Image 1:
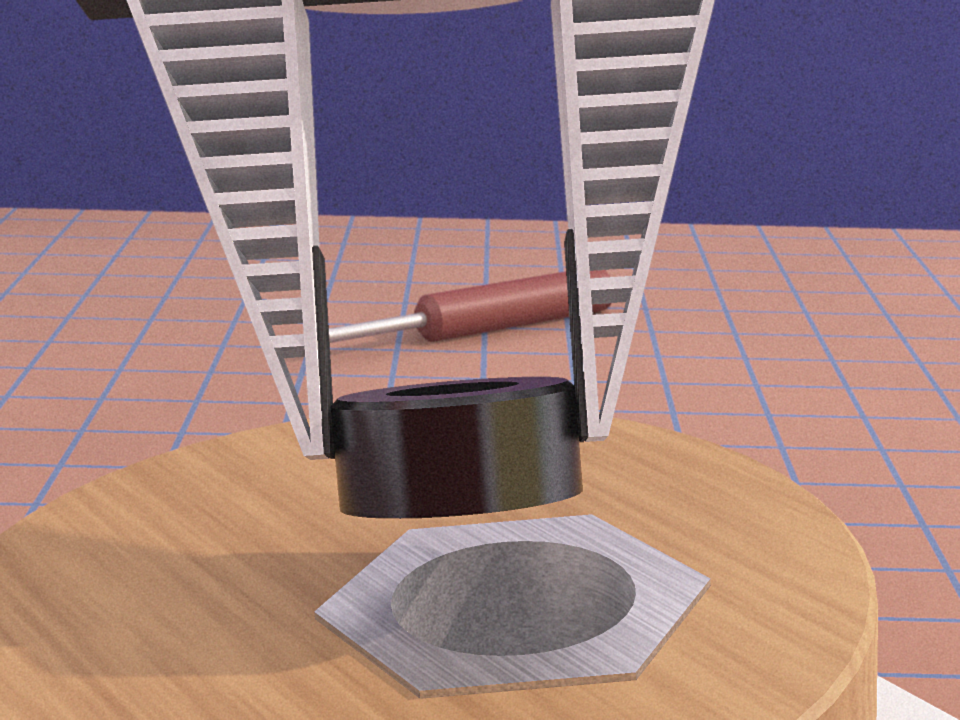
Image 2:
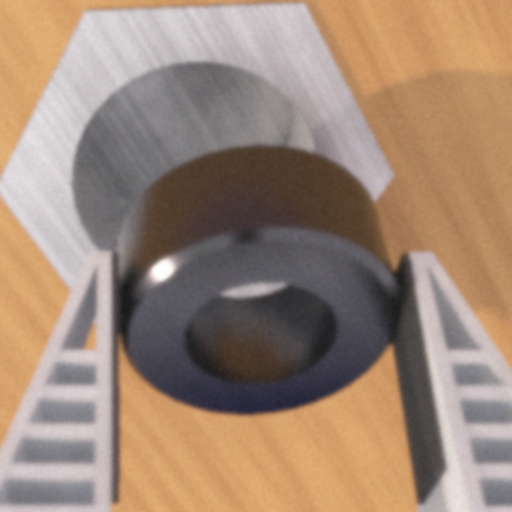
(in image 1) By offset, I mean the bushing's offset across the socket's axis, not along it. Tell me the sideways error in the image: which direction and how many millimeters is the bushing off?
Left, 6 mm
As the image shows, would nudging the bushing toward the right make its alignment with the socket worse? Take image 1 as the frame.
No
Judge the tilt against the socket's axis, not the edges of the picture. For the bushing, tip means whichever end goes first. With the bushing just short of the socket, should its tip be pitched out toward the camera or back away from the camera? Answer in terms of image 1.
Back away from the camera
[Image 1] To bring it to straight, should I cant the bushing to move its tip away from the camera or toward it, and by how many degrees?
Tip away from the camera, 17°
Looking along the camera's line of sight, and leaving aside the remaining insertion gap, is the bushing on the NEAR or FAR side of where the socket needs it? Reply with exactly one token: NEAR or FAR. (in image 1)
FAR
